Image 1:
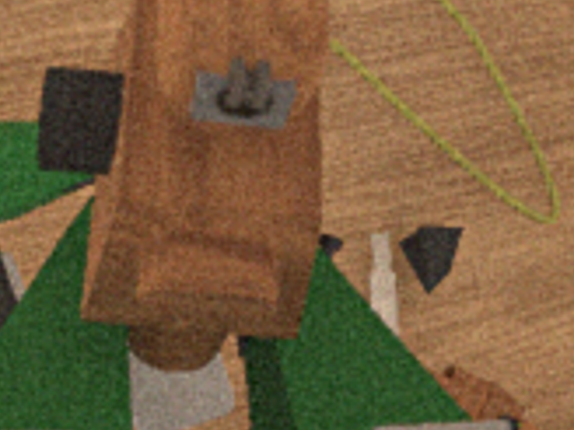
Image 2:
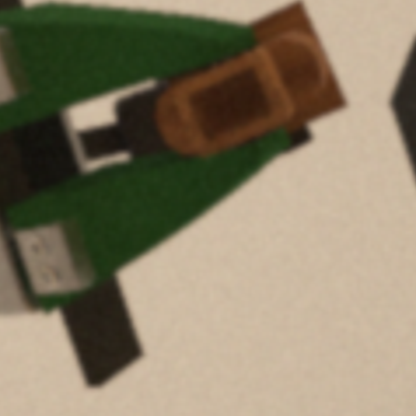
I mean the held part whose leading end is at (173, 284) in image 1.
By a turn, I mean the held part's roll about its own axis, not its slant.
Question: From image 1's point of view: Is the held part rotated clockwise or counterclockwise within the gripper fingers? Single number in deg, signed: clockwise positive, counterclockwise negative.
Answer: 6
